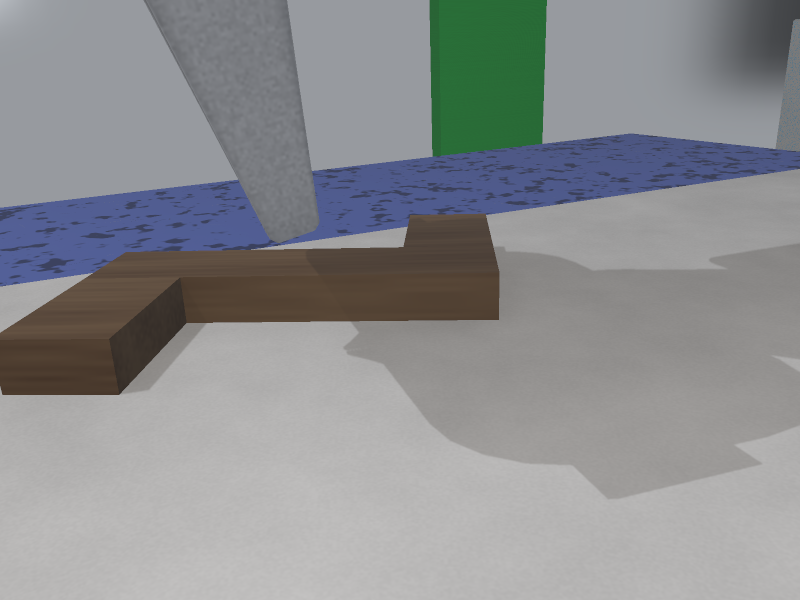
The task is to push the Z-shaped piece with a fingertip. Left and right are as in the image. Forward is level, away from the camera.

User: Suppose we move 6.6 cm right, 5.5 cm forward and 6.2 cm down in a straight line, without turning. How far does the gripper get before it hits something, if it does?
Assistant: About 3.7 cm
